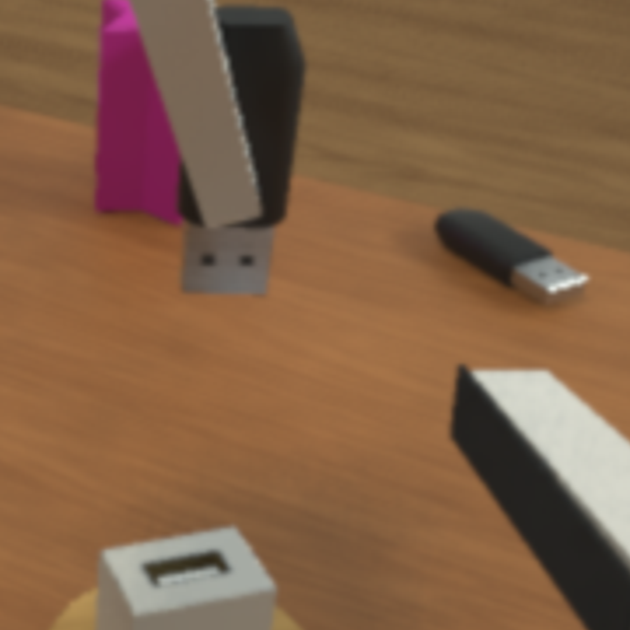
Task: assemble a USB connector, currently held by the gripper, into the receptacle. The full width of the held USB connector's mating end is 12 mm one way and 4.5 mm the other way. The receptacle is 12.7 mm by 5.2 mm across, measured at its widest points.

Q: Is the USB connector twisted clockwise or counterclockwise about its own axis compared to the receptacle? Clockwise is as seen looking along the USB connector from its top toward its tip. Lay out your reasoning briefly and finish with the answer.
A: Across its tip, its midline runs from [179, 285] to [264, 287]
Matched to the receptacle, that would run from [182, 292] to [261, 280]
So it's rolled about 17° clockwise
Final answer: Clockwise

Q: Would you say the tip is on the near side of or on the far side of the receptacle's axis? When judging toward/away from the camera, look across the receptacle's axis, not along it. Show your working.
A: Tip at [222, 286], receptacle at [186, 568]
Gap along the axis ≈ 48.8 mm
Pushed straight in, it lands at [198, 556]
Its miss has a component of 12.9 px to the far side
Scale that way ≈ 4.12 px/mm
Offset = 12.9 / 4.12 = 3.1 mm
Final answer: Far side

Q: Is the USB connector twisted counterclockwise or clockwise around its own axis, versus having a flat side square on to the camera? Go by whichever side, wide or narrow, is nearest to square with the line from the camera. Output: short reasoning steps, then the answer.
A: Across its tip, its midline runs from [179, 285] to [264, 287]
Square to the camera, that would run from [179, 281] to [265, 291]
So it's rolled about 9° counterclockwise
Final answer: Counterclockwise

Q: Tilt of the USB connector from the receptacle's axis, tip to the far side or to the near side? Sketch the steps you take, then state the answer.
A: If it were straight, the USB connector would be seen about 60° from end-on
It's seen about 58° from end-on
Its top leans 60 - 58 = 2° to the near side, so its tip points to the far side
Final answer: Far side

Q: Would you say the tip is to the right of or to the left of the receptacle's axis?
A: Right

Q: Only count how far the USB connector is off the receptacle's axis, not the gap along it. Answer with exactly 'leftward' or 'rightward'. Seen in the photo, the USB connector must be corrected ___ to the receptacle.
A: leftward
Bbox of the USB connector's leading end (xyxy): [178, 276, 266, 296]
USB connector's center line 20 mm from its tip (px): [236, 160]
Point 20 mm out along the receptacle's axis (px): [195, 463]
